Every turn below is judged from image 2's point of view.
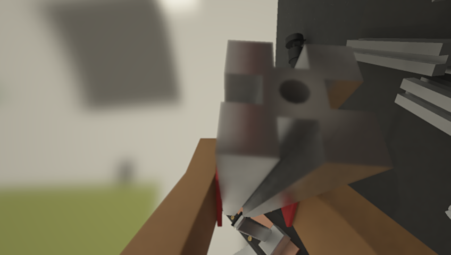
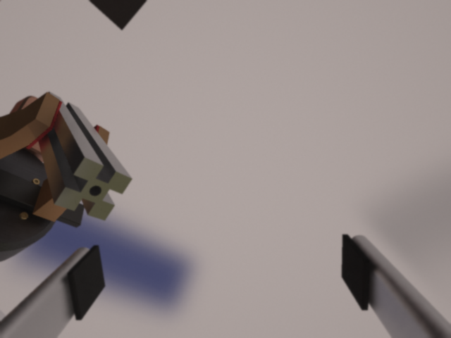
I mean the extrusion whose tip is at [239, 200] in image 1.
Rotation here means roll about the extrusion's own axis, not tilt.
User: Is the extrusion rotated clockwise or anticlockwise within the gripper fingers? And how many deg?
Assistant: 4.6 deg anticlockwise
